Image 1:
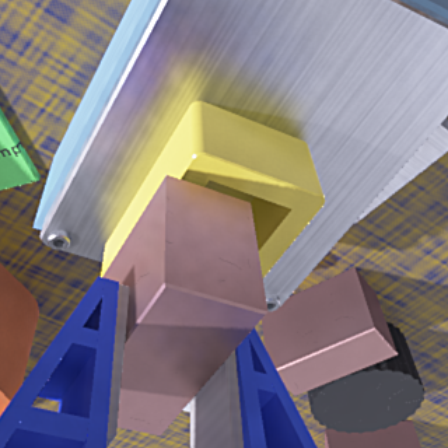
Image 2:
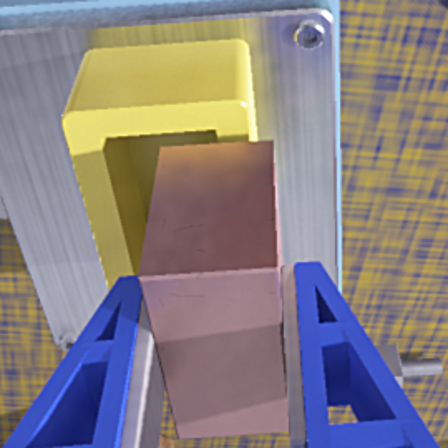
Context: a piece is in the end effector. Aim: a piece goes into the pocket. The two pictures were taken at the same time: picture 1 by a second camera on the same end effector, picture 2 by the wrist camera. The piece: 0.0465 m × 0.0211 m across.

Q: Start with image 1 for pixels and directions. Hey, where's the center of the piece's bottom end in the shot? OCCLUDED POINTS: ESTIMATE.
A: (164, 252)
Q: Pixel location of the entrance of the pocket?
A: (205, 258)
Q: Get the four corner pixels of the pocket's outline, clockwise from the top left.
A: (209, 180), (292, 209), (201, 323), (126, 303)
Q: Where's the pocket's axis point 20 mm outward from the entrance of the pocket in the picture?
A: (208, 336)
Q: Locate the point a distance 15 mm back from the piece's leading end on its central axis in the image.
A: (163, 311)
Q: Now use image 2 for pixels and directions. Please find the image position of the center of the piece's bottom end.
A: (228, 225)
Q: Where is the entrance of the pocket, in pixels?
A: (174, 218)
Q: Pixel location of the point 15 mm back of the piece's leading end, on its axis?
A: (225, 294)
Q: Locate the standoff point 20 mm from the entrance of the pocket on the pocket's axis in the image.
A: (163, 312)
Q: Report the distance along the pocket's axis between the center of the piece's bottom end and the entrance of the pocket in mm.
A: 2.3 mm
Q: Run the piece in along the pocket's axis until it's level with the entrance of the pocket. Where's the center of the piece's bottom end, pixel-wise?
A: (228, 216)
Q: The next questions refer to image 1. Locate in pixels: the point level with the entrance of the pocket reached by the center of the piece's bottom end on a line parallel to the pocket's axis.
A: (165, 244)
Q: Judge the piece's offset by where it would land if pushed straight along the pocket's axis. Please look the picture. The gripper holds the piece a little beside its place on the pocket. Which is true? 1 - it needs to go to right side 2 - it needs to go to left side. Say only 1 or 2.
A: 1
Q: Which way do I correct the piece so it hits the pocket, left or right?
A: right
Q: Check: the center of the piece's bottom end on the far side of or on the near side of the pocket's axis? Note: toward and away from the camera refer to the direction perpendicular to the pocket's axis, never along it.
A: near side
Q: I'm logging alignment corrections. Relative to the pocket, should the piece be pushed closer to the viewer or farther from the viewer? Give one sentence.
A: It should be pushed farther from the viewer.
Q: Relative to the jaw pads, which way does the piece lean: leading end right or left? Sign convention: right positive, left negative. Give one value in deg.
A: -1
